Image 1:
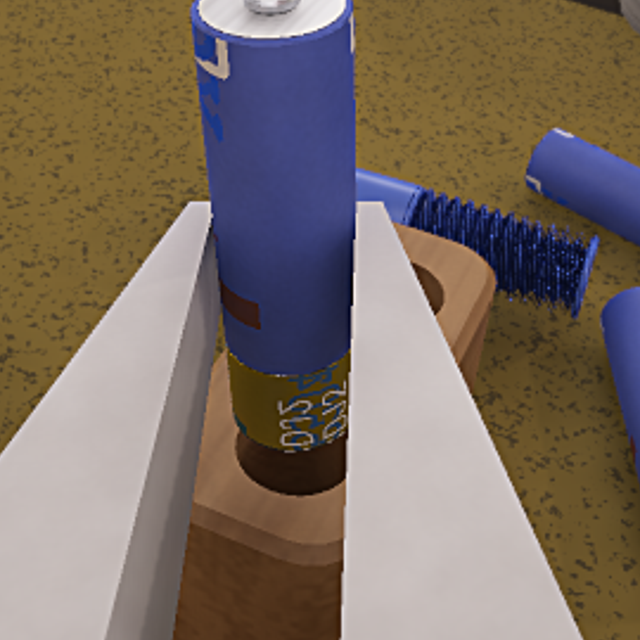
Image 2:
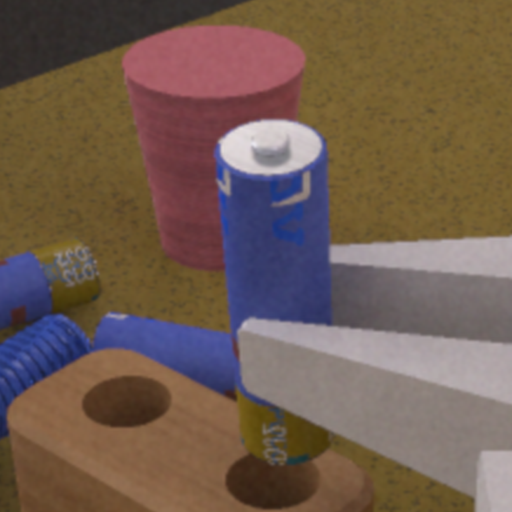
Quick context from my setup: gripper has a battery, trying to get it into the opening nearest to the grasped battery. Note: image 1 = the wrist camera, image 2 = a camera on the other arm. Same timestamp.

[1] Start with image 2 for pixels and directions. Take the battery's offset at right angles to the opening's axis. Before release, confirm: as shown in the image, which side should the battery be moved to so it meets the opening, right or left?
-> Left

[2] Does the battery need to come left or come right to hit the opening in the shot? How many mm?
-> Left, 2 mm

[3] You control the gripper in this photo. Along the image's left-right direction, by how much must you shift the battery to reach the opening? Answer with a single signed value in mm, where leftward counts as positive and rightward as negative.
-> +2 mm

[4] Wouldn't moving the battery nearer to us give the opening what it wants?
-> No

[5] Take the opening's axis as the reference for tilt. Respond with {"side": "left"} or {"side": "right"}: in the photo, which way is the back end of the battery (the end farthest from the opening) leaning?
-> {"side": "left"}

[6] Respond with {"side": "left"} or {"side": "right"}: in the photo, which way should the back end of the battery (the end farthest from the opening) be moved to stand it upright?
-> {"side": "right"}

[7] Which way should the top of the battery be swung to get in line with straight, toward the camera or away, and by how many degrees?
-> Away from the camera, 6°

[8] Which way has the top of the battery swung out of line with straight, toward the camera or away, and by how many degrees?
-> Toward the camera, 6°
